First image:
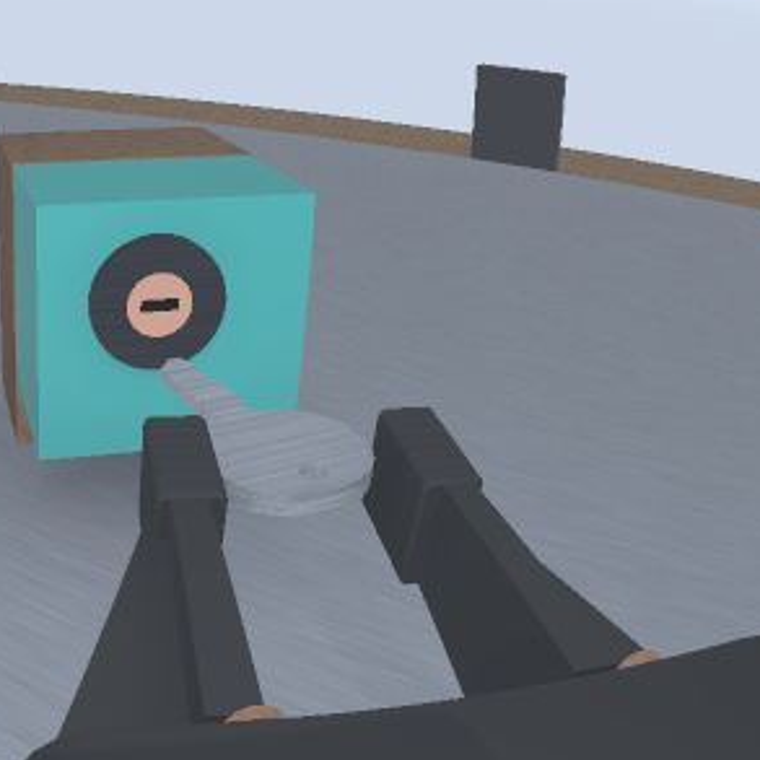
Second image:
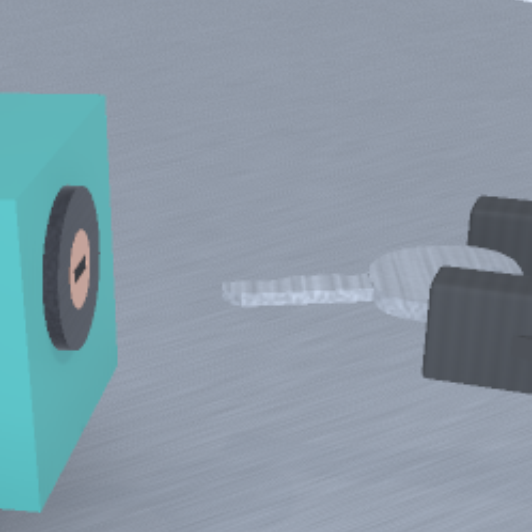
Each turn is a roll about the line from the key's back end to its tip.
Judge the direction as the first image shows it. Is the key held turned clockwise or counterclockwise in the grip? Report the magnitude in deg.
counterclockwise, 0.5°

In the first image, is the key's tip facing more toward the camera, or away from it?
away
